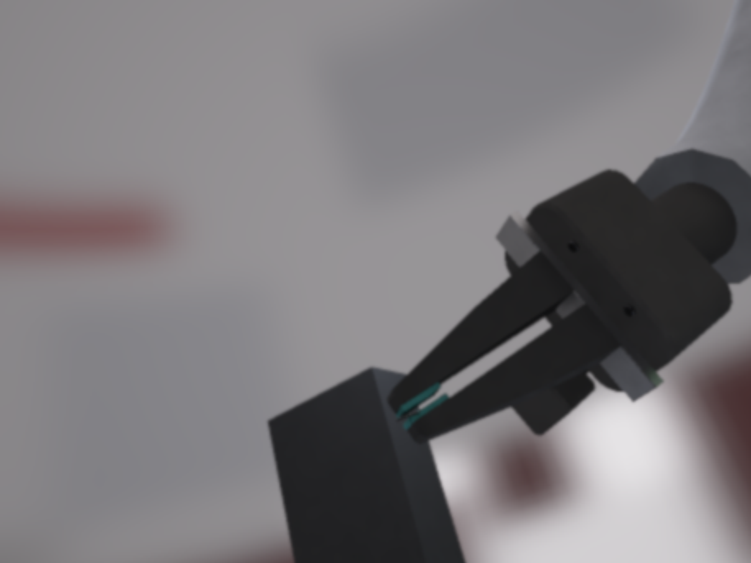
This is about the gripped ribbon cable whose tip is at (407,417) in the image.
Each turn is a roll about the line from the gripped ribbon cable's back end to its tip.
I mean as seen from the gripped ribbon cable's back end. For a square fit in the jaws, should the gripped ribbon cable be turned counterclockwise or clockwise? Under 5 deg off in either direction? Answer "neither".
clockwise
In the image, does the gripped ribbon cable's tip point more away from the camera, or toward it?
toward
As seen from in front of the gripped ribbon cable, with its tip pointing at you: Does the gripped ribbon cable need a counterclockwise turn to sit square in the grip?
yes
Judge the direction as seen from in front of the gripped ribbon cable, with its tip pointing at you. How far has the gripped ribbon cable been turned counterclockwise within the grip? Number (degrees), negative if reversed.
-19
